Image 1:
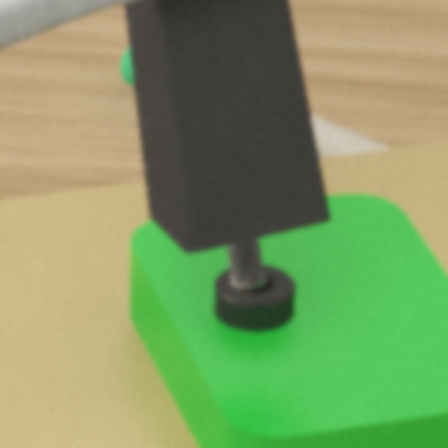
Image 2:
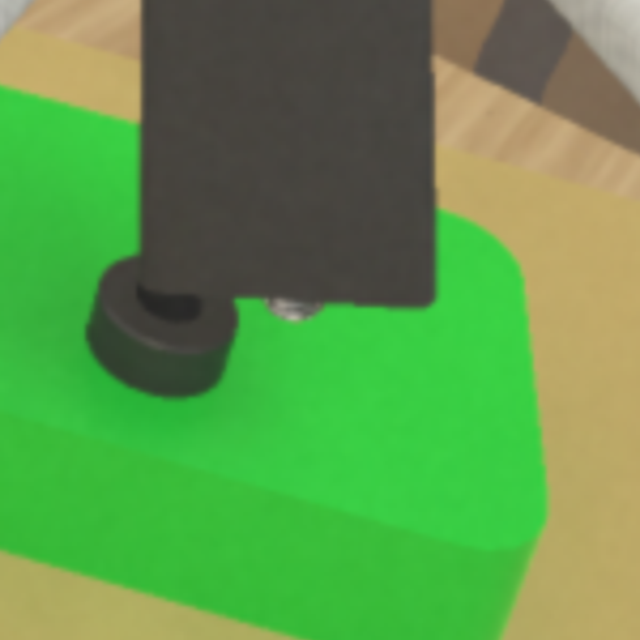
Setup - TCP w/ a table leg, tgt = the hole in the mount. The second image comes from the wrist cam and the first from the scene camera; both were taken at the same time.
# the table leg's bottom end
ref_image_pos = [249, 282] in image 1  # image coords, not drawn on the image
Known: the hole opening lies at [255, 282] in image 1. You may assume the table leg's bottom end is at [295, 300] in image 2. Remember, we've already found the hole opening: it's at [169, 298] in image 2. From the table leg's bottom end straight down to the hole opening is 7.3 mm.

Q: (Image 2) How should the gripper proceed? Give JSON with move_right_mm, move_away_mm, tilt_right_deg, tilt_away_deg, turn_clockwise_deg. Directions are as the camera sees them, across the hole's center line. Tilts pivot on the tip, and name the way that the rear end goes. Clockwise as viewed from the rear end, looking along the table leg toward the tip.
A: {"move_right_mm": -11.5, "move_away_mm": 3.6, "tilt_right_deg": 14, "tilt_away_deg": 8, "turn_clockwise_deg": 0}
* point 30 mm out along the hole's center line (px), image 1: [261, 133]
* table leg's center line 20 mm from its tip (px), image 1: [232, 172]
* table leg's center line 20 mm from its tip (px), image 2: [293, 127]
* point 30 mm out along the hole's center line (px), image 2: [245, 39]
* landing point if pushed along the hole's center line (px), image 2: [275, 362]
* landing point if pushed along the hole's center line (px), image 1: [247, 318]
